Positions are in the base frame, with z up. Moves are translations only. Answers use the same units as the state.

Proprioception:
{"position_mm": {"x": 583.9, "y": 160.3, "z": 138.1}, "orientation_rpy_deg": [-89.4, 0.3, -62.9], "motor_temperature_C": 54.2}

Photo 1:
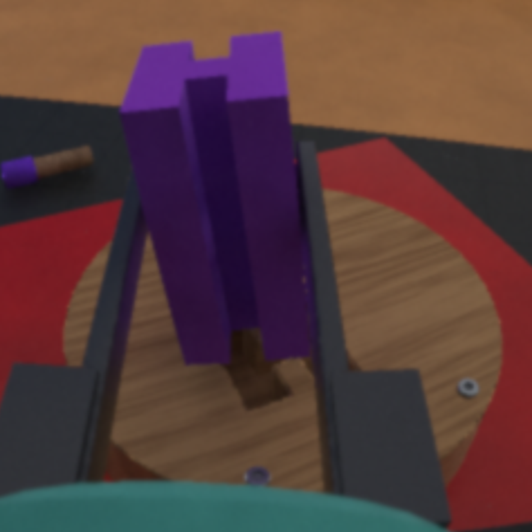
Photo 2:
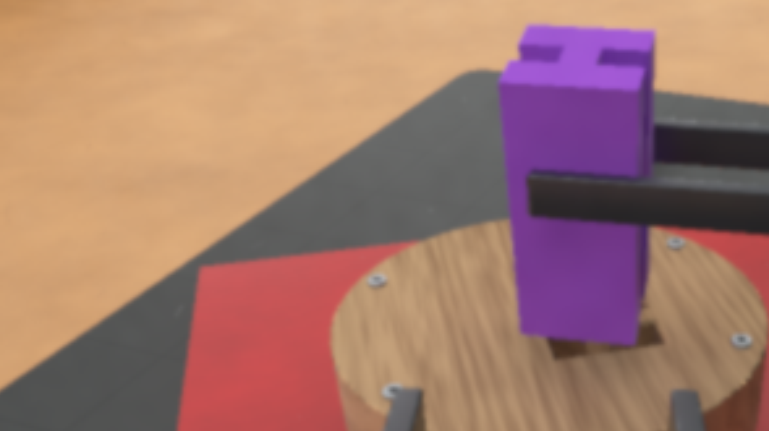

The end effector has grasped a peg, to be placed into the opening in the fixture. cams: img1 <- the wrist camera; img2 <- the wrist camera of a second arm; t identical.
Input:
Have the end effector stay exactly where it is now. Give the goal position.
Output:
{"x": 583.9, "y": 160.3, "z": 138.1}
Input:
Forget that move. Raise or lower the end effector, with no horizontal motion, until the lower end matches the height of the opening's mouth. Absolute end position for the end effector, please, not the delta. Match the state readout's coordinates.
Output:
{"x": 583.9, "y": 160.3, "z": 126.7}
